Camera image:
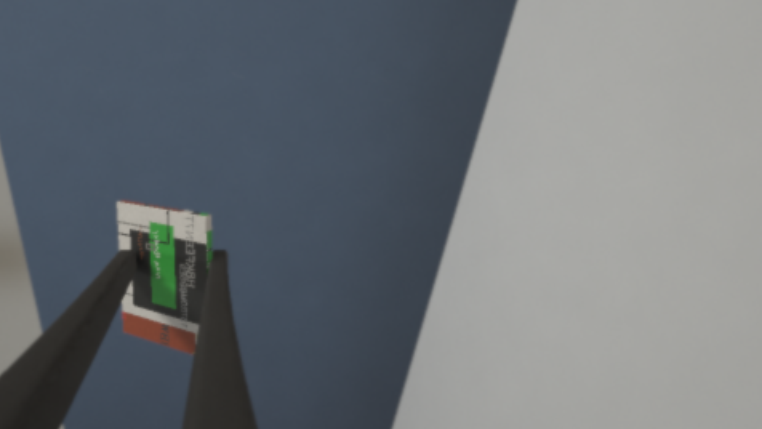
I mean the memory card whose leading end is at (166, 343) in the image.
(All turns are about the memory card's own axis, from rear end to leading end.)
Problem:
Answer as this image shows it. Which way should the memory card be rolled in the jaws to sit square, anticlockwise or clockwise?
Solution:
Anticlockwise
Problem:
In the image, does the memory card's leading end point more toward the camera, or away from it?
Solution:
Away
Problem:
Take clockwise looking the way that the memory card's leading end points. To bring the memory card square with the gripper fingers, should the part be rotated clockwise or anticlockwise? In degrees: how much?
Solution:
Anticlockwise, 30 deg
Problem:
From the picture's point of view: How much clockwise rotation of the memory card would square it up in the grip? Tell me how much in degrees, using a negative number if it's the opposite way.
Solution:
-30
